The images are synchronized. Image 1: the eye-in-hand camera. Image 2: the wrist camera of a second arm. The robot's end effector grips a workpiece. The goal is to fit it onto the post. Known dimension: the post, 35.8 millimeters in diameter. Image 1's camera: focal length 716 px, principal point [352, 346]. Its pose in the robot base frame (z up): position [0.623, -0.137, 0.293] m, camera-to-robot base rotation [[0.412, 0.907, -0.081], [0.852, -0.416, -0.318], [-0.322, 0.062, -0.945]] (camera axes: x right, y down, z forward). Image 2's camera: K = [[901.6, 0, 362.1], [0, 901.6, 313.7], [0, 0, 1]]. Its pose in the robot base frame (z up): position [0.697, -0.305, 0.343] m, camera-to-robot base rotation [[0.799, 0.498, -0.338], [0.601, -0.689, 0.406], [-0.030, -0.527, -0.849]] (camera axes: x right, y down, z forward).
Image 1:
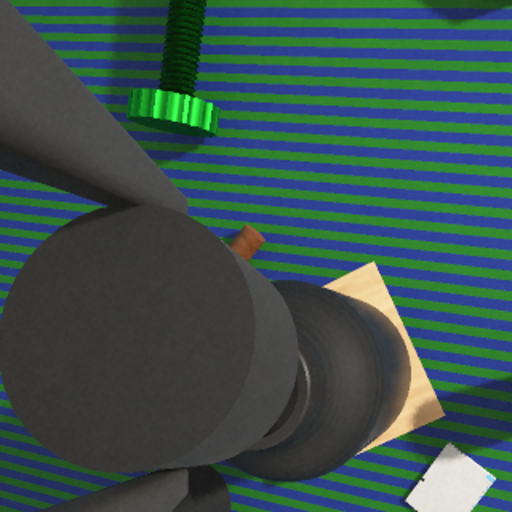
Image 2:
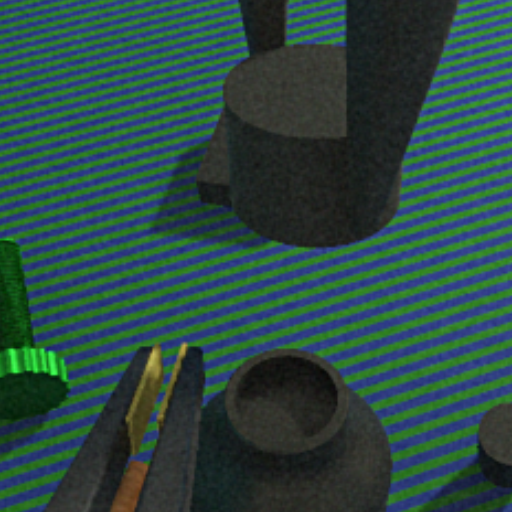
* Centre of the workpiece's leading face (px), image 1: [193, 357]
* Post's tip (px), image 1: [247, 387]
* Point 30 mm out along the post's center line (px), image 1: [205, 394]
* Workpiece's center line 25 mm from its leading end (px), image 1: [133, 338]
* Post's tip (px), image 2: [286, 397]
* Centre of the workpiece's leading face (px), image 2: [315, 195]
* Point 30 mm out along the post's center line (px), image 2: [285, 333]
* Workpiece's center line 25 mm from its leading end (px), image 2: [316, 101]
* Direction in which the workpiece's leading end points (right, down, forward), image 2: [-0.04, 0.72, 0.69]
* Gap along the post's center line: 66 mm
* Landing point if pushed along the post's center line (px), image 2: [311, 357]
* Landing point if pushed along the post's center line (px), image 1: [291, 353]
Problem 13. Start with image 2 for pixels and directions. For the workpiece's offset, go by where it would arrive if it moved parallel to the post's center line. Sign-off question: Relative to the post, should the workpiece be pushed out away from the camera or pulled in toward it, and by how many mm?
In toward the camera, 14 mm
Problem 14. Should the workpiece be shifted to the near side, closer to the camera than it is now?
Yes
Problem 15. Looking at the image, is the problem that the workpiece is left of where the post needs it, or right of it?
It's right of it.
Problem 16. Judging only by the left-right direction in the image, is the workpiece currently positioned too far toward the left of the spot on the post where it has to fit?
No
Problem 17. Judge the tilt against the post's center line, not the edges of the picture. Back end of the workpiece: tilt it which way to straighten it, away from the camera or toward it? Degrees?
Toward the camera, 8°
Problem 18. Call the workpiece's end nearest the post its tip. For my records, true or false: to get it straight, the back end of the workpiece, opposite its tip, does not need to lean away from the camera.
True
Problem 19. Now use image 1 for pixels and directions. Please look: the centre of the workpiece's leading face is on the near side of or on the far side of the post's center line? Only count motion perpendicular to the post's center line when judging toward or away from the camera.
Near side
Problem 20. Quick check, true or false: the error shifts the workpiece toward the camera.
True
